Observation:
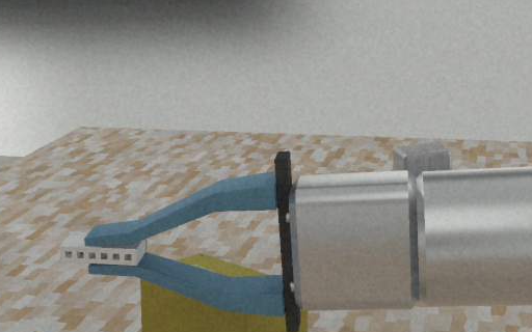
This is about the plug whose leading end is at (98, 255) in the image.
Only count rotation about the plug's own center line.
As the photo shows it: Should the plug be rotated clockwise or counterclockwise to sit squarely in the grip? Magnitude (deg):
counterclockwise, 4 deg
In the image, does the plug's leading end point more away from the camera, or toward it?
toward
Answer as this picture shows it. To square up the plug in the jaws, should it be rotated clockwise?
no
